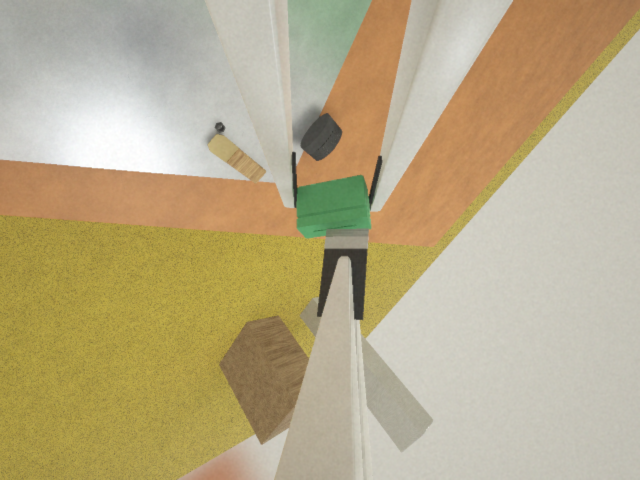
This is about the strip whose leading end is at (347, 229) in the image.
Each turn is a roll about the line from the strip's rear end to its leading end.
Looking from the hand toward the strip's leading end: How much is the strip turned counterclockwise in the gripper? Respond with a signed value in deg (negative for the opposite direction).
0
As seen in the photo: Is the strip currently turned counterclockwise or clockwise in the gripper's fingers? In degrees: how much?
0°
